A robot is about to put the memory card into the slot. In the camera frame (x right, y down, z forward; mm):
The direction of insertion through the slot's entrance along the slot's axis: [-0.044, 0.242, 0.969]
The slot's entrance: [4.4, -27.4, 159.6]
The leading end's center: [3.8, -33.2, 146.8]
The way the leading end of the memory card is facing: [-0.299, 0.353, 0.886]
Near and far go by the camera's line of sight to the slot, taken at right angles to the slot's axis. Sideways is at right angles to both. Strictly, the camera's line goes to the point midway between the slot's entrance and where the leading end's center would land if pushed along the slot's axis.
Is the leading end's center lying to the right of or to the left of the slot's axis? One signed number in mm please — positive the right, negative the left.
-2

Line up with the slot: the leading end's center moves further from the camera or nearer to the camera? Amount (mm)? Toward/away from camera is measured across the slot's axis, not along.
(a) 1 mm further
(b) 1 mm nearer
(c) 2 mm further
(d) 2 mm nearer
d

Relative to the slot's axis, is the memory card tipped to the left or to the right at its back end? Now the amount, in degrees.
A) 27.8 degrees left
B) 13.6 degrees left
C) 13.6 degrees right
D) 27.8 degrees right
C

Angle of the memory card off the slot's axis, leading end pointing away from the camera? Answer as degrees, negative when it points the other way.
-9.8
